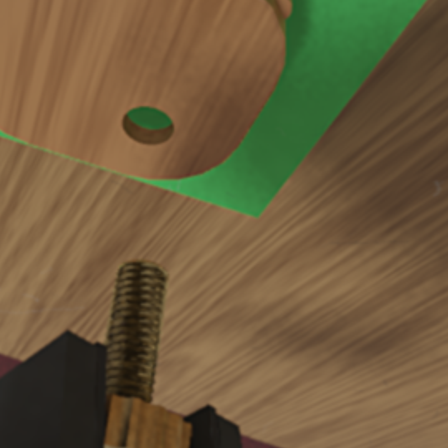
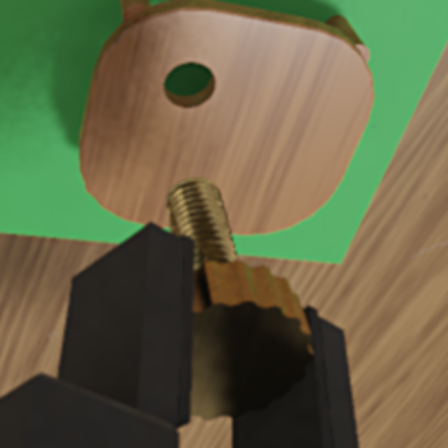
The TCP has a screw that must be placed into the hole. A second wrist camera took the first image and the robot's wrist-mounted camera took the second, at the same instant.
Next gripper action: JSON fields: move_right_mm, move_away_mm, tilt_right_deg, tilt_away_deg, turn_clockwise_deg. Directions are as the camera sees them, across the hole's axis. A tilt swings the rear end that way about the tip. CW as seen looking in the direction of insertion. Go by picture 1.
{"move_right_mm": -3.8, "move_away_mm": 0.7, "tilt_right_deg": -1, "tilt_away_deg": -1, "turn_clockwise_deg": 0}
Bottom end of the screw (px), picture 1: [143, 272]
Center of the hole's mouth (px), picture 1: [147, 126]
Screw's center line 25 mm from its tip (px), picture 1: [117, 435]
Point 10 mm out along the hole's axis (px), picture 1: [138, 169]
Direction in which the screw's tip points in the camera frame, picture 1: [0.15, -0.84, 0.52]
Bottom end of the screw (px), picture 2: [193, 198]
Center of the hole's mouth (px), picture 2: [189, 85]
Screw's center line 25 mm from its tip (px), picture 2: [221, 332]
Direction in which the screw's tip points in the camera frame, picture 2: [-0.15, -0.57, 0.81]
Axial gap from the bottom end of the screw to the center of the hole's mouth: 30.3 mm
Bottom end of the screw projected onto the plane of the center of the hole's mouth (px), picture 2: [167, 89]
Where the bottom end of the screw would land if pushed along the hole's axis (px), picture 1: [170, 127]
